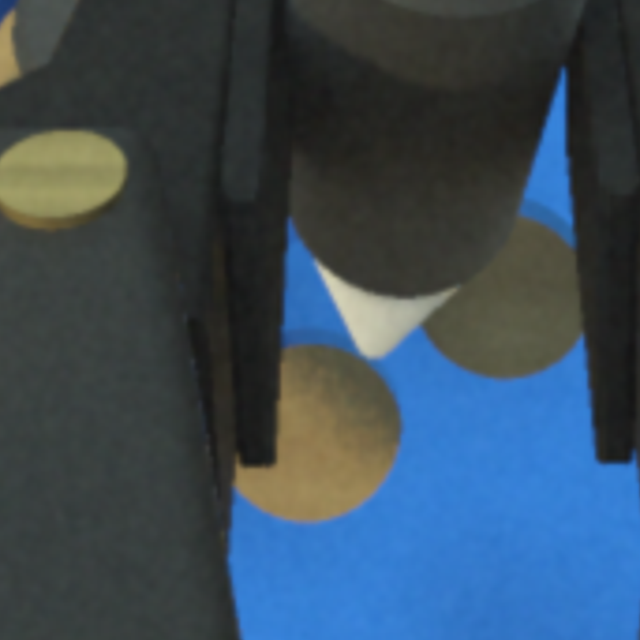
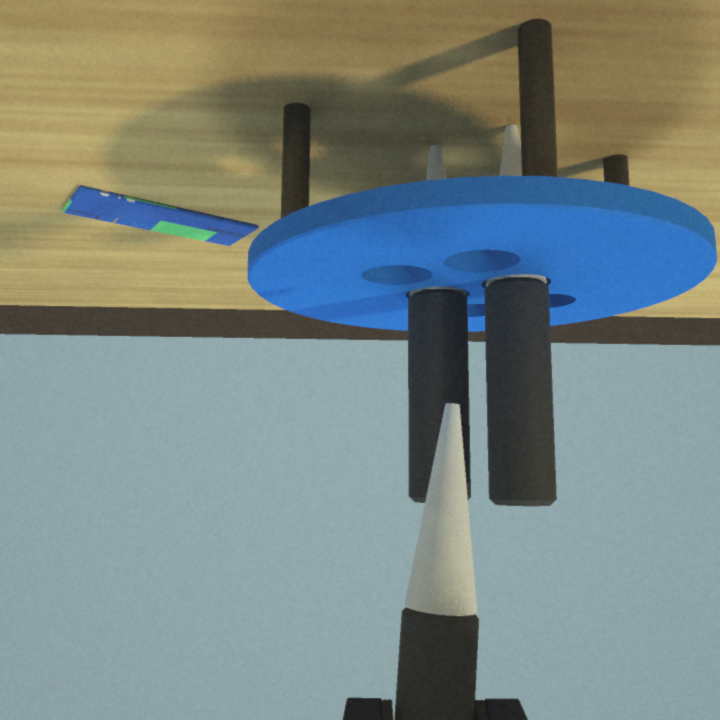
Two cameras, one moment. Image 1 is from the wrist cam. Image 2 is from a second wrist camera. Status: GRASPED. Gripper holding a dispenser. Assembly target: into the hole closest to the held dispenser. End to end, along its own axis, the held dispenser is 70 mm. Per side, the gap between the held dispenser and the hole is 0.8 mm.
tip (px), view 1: (374, 339)
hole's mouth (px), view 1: (307, 423)
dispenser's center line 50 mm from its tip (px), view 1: (424, 48)
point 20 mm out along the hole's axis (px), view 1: (289, 346)
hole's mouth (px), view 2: (481, 261)
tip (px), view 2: (452, 404)
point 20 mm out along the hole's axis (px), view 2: (484, 382)
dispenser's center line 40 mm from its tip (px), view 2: (436, 673)
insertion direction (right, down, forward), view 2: [0.01, -0.99, 0.16]
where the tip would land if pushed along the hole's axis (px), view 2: (450, 260)
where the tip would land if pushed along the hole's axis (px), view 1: (386, 430)
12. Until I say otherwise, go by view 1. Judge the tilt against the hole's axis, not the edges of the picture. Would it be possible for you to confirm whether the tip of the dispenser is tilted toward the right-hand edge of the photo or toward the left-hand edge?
It is tilted toward the left-hand edge.
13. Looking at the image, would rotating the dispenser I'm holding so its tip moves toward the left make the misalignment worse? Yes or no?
Yes
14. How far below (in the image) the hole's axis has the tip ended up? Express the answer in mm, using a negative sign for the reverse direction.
1
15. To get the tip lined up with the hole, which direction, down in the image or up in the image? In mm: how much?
up, 1 mm
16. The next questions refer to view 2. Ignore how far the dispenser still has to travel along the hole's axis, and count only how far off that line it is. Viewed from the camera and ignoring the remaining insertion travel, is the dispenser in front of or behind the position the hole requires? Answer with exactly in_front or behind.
in_front
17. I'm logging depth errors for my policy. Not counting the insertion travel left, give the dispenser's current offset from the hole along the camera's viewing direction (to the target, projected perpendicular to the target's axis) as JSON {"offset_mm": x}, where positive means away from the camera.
{"offset_mm": -1}
